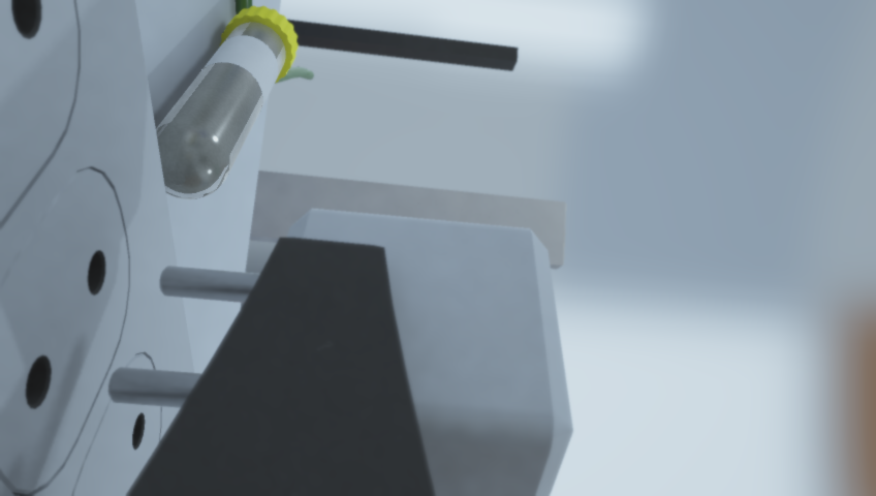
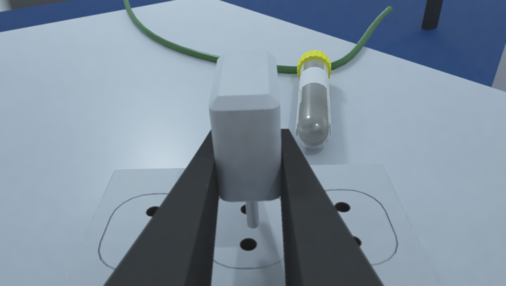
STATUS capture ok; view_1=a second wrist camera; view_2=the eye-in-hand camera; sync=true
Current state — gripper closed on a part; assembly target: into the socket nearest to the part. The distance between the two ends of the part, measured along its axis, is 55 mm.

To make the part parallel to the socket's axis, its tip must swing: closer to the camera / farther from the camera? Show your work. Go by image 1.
Tip at (140, 328)
50 mm back along its center line: (511, 359)
If it were straight, that would be at (509, 358)
The difference has a component of 2.8 px closer to the camera
At about 1.4 px/mm, that's 2.8 / 1.4 = 2.0 mm
Its back end leans asin(2.0 / 50) = 2° that way, so its tip points farther from the camera
=> closer

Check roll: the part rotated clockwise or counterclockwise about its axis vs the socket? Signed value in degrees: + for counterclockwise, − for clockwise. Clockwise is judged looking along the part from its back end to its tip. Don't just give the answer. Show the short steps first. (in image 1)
Across its tip, its midline runs from (107, 398) to (168, 270)
Matched to the socket, that would run from (107, 399) to (168, 269)
So it's rolled about 1° clockwise
=> -1

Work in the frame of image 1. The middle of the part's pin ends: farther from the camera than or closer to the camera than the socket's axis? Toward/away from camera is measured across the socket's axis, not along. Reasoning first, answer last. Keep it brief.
Image 1: tip at (140, 328), socket at (70, 323)
Image 2: tip at (253, 206), socket at (248, 225)
Let g be the gap along the axis, d the offset away from image 1's camera, and s the offset downward in image 1
s ≈ 0.0 mm
In image 1 it looks 8.4 mm out along the axis: 0.93 g + 0.37 d = 8.4
In image 2 it looks 2.2 mm across the axis (right is positive): 0.77 d + 0.64 s = 2.2
Solving: g = 7.9 mm, d = 2.9 mm
=> farther

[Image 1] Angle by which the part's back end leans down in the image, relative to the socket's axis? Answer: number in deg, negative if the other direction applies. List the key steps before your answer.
Tip at (140, 328)
50 mm back along its center line: (511, 359)
If it were straight, that would be at (509, 358)
The difference has a component of 0.5 px down in the image
At about 7.31 px/mm, that's 0.5 / 7.31 = 0.1 mm
Its back end leans asin(0.1 / 50) = 0° that way
=> 0
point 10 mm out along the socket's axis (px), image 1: (150, 329)
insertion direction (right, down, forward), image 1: [-0.99, -0.09, -0.09]
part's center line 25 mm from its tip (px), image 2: (250, 152)
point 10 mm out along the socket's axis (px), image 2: (247, 205)
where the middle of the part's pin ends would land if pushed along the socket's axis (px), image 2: (253, 222)
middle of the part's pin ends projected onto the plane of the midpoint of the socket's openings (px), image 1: (79, 323)

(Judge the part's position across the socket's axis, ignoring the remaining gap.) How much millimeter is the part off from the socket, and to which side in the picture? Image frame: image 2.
2.1 mm to the right

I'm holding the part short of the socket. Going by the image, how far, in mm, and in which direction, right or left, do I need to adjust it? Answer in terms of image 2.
2.1 mm, left

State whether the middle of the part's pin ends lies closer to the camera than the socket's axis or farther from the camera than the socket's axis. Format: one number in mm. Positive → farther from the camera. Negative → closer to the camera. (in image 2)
1.9

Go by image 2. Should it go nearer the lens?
Yes
